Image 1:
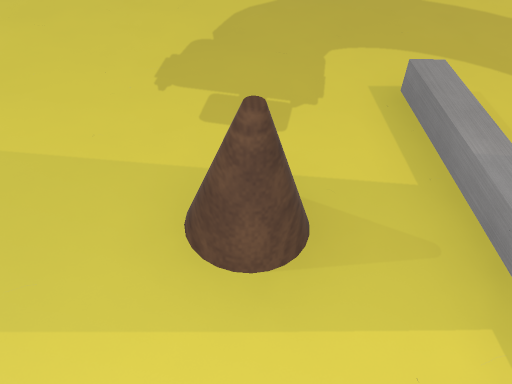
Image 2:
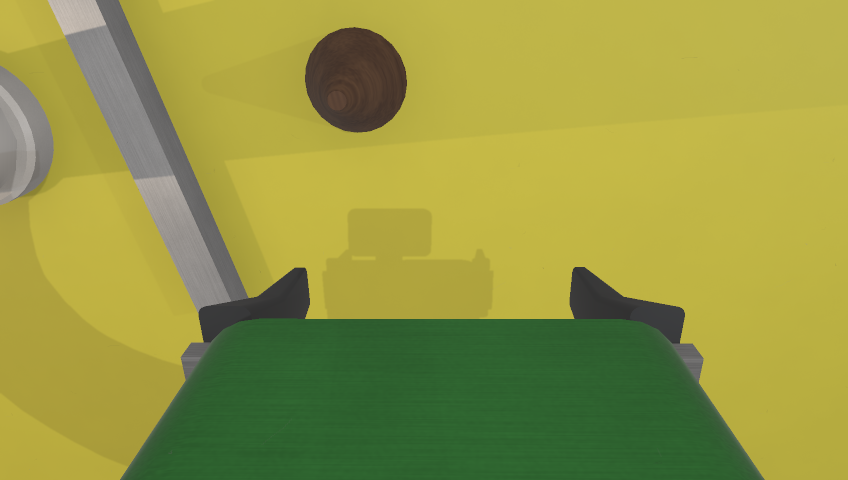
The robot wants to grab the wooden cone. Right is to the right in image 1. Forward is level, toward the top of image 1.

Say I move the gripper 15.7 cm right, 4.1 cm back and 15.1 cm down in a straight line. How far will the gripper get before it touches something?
All the way
